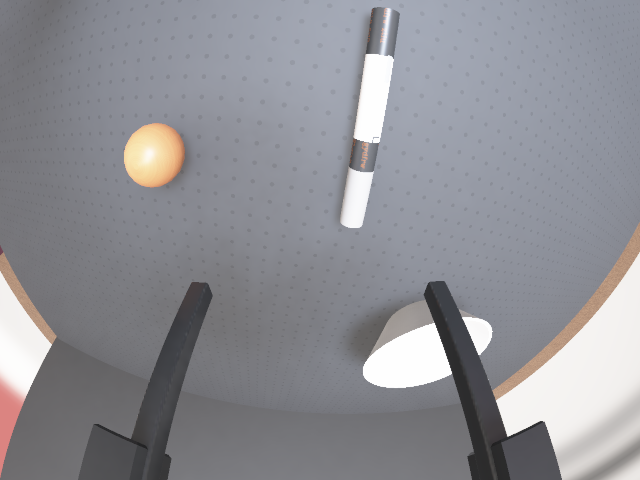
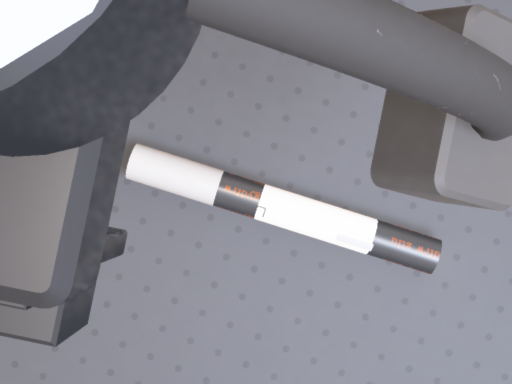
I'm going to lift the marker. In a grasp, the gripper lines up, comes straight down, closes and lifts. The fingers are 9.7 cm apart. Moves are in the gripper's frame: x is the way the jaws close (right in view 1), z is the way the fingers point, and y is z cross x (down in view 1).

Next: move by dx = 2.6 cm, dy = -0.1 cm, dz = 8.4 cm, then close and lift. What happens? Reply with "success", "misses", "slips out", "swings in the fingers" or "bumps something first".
success
